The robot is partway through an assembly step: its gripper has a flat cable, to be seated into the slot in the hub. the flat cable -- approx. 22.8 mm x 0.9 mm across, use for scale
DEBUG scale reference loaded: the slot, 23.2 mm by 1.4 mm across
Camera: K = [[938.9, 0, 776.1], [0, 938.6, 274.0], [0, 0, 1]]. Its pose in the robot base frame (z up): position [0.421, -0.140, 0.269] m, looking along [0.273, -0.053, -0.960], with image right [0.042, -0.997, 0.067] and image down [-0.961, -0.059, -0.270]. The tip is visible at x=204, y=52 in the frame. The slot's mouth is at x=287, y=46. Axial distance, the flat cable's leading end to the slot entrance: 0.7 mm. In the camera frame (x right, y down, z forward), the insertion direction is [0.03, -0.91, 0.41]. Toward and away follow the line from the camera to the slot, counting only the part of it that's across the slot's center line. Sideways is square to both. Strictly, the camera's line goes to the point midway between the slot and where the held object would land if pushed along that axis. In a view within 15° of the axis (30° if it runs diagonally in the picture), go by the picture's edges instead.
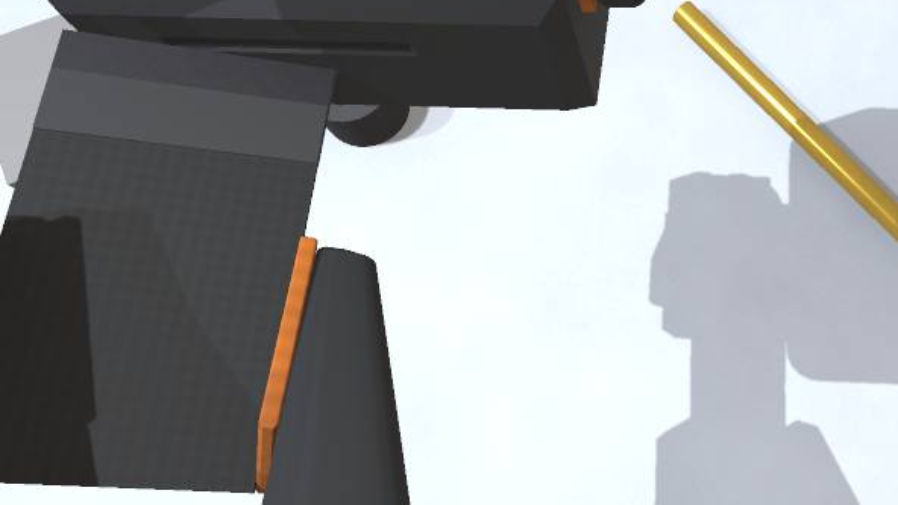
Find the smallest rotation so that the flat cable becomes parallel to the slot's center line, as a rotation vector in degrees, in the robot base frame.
[0, 5, -1]

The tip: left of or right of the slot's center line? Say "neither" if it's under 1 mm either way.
left

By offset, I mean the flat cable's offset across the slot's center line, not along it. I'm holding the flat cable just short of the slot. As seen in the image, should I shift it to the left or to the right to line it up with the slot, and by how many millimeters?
To the right, 6.2 mm

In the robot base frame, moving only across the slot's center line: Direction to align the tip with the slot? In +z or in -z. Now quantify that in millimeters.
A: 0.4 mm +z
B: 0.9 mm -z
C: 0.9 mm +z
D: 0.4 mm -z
C

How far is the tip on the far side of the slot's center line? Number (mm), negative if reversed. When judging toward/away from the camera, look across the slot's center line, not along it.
+4.9

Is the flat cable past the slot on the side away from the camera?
Yes

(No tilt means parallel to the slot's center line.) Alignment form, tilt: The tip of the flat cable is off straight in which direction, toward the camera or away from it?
The tip is off straight by 3° toward the camera.

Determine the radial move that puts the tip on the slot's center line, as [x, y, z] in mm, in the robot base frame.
[0.1, -7.8, 0.9]

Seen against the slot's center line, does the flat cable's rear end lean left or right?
right

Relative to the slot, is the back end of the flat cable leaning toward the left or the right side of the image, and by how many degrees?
Toward the right side, 4 degrees

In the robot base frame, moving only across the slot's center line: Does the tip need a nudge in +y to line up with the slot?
no

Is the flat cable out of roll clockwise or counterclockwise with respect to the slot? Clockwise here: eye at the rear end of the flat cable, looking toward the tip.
clockwise

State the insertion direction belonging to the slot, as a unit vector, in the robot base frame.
[0.99, 0.00, -0.15]

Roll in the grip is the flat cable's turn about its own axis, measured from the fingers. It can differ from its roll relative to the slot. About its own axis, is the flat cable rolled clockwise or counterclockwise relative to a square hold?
counterclockwise
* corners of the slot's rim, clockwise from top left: x=160, y=38, x=408, y=45, x=413, y=54, x=169, y=48
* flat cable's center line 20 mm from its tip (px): x=155, y=251
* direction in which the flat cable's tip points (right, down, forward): [0.01, -0.94, 0.33]
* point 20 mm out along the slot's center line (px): x=230, y=237
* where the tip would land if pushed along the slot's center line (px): x=206, y=47
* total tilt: 5 degrees
